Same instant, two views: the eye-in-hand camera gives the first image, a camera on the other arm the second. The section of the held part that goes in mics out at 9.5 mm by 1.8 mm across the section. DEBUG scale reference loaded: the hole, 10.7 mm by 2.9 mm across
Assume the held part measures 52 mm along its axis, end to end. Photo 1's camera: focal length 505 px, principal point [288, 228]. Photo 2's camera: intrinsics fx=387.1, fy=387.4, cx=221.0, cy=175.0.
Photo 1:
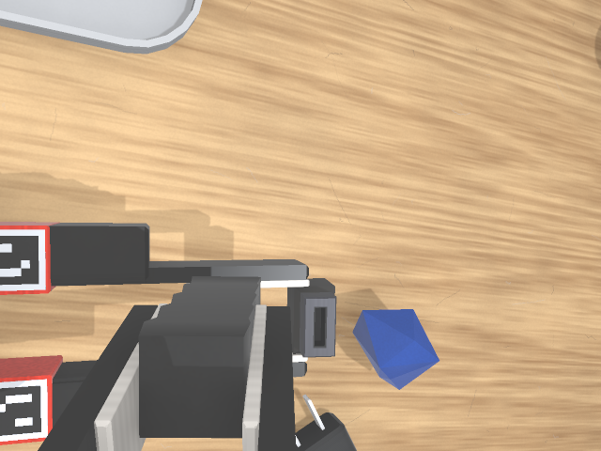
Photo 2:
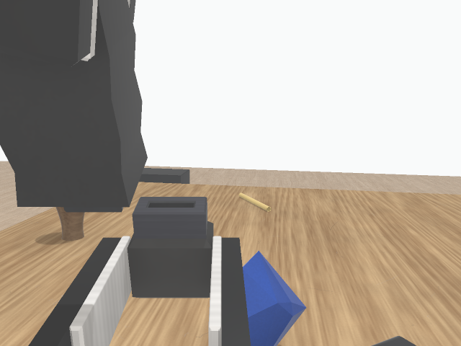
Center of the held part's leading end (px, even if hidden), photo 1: [228, 304]
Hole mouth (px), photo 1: [320, 327]
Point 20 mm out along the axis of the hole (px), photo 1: [337, 349]
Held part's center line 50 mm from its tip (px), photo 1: [193, 381]
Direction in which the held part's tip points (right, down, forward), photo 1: [-0.02, -0.07, 1.00]
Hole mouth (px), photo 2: [171, 204]
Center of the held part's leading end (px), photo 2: [95, 209]
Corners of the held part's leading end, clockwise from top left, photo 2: [69, 206], [123, 206], [121, 212], [66, 212]
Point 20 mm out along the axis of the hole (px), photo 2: [166, 121]
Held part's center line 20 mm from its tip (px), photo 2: [73, 91]
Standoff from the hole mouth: 11.3 mm
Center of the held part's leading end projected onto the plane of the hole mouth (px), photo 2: [103, 266]
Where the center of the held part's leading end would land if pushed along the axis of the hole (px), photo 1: [227, 295]
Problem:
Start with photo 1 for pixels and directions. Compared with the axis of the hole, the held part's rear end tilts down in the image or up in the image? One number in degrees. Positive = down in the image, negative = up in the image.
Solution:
0
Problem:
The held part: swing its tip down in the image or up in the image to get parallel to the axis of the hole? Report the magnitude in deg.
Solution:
0 degrees
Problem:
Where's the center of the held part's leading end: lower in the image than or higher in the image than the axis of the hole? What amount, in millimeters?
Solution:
Higher, 9.5 mm
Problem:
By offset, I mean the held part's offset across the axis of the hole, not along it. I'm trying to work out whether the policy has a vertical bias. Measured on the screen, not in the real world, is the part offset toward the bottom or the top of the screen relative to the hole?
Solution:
Top
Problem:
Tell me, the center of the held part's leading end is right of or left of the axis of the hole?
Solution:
Left
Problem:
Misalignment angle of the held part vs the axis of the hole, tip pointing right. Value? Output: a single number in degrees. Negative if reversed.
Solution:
+7
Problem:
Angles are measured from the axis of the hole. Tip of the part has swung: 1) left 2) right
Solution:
2
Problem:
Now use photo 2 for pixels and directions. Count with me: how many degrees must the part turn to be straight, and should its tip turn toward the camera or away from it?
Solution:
7 degrees, toward the camera.
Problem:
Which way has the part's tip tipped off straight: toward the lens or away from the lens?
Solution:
Away from the lens, by 7°.
